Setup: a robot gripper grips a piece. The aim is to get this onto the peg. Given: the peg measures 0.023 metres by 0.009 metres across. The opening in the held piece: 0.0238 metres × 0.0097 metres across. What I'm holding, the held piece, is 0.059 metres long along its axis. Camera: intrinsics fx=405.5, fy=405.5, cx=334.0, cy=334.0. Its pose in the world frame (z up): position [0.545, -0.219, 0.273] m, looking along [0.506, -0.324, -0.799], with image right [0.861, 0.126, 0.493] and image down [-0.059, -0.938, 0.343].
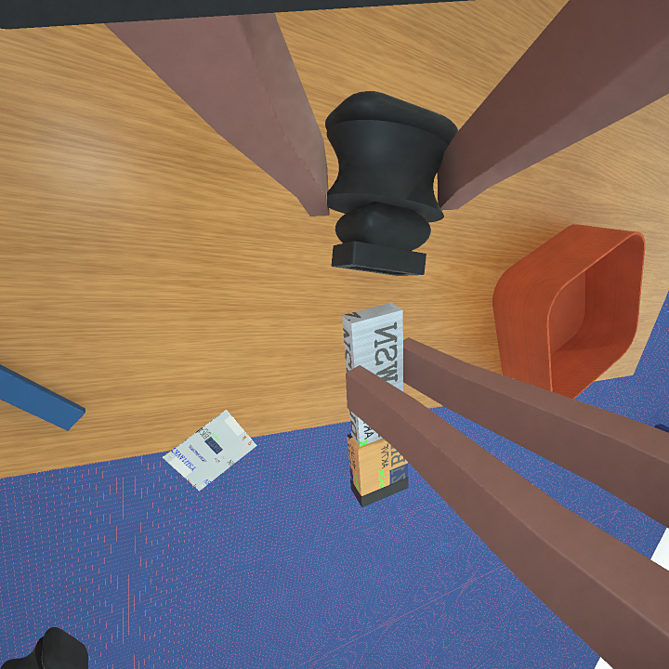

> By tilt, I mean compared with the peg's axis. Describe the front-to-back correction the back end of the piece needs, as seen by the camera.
Leaning toward the camera
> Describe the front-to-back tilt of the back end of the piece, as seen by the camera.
Leaning away from the camera
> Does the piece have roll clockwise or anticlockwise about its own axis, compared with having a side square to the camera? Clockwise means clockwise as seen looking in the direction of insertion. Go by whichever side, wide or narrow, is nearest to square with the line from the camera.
anticlockwise
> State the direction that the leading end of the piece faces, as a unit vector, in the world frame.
[-0.10, -0.97, 0.24]
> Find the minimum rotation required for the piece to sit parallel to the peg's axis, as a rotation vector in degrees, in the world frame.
[15, 3, 20]
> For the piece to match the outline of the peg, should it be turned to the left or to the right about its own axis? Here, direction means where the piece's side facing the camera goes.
left
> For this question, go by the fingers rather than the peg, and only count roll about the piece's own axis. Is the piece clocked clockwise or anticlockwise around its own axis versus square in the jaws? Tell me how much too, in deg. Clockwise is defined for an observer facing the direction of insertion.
anticlockwise, 27°
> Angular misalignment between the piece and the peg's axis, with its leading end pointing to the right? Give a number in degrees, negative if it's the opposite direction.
-8
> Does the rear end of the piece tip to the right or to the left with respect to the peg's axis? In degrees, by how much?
right, 8°
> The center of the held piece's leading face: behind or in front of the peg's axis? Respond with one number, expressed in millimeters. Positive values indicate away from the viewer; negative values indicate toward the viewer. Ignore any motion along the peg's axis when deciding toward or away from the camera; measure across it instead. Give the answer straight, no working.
1.4
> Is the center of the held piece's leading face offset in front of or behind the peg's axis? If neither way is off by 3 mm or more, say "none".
none
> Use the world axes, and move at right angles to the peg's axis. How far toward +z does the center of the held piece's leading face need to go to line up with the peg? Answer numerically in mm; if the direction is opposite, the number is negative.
-0.3
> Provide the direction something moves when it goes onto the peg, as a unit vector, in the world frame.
[0.25, -0.97, -0.03]
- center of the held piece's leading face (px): [377, 270]
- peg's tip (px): [372, 312]
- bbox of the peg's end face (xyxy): [341, 302, 402, 323]
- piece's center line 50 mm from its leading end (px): [390, 138]
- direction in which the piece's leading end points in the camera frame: [-0.09, 0.99, 0.07]
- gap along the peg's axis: 17.0 mm
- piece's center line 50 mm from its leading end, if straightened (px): [372, 125]
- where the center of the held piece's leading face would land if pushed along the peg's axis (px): [378, 310]
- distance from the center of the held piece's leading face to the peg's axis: 2.9 mm
